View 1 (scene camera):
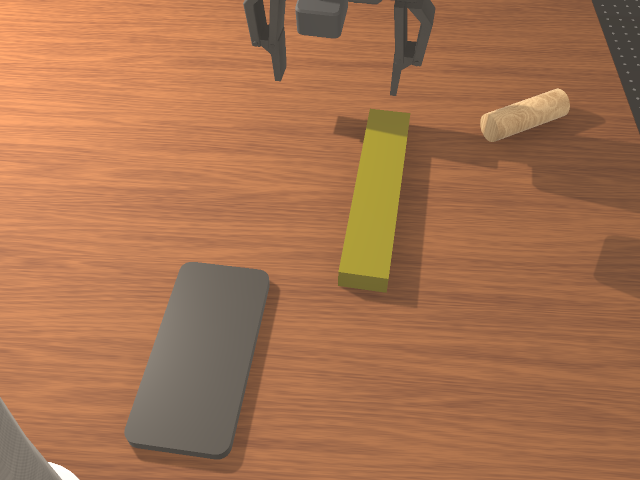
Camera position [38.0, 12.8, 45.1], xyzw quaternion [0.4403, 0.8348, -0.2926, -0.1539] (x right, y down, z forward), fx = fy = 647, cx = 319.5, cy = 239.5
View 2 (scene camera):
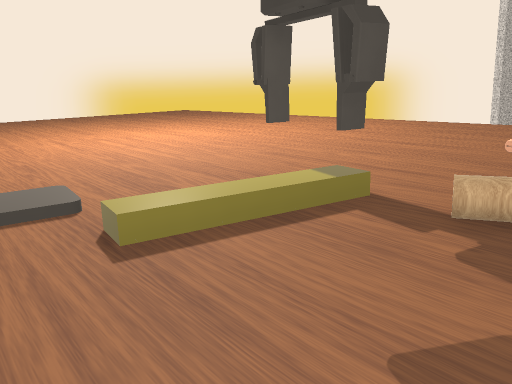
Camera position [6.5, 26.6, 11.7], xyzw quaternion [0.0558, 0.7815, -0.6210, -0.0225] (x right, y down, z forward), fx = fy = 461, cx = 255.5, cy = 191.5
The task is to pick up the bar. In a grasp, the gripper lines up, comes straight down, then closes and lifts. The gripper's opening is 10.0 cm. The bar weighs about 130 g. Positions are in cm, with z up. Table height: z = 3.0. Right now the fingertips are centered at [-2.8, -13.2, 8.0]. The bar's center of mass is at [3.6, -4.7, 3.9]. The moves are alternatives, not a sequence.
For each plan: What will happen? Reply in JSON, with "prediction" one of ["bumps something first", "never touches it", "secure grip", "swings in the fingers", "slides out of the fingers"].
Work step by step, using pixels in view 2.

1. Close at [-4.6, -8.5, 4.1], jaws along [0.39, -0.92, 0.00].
Open fingertips: [309, 170] and [393, 190]
Their height above the table: 1.1 cm
Way in: clear.
The fingers overlap it by 0.8 cm from their tips.
Width at the pads: 3.8 cm
Once gripped, the pads press on it head-on.
Weight: about 130 g
Center of mass: [249, 197], 8.9 cm horizontally from the middle of where it's gripped
The pads can hold that.
Answer: {"prediction": "secure grip"}

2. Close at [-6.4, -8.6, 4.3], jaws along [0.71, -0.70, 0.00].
Open fingertips: [313, 169] and [431, 180]
Their height above the table: 1.3 cm
Way in: clear.
The fingers overlap it by 0.6 cm from their tips.
They meet a corner or a slope.
That's too steep for friction to hold.
Answer: {"prediction": "slides out of the fingers"}
